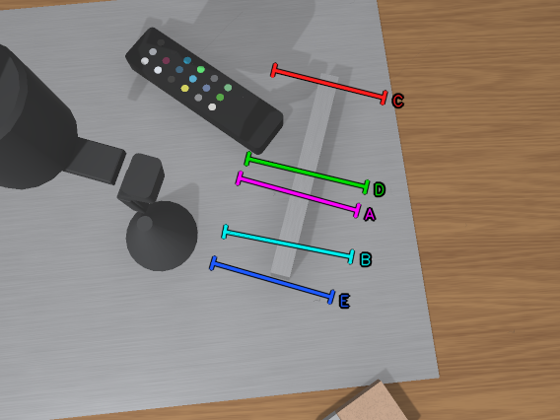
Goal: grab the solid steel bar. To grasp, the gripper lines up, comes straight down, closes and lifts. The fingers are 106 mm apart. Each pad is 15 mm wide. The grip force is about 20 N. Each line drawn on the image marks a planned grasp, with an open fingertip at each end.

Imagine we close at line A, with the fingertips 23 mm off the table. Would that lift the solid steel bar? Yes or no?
Yes
